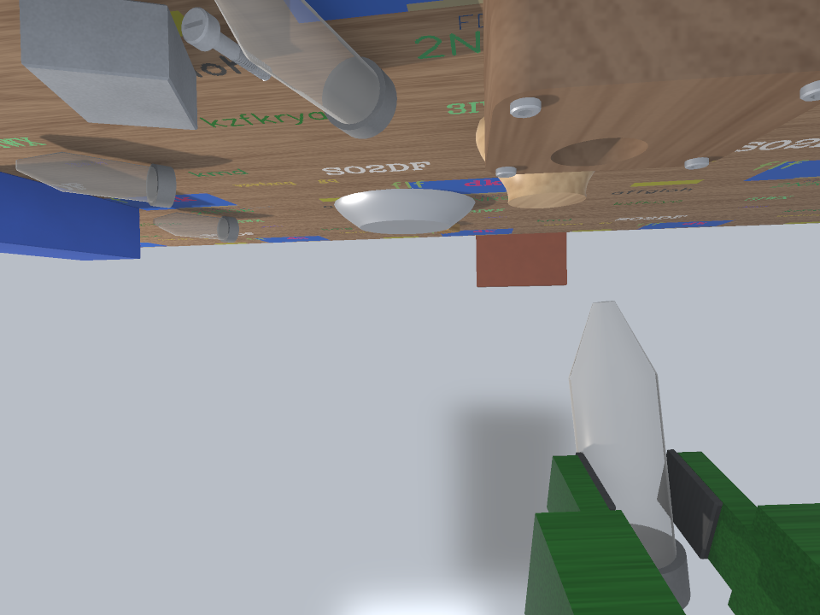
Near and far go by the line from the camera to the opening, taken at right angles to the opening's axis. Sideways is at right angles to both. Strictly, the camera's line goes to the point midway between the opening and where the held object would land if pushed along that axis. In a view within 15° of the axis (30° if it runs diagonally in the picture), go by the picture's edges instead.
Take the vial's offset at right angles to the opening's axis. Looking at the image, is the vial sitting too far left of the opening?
No

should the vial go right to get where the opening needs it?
no

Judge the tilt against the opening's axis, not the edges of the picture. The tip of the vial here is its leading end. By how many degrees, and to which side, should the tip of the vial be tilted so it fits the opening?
5.2° to the right

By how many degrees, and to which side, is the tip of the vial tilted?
5.2° to the left
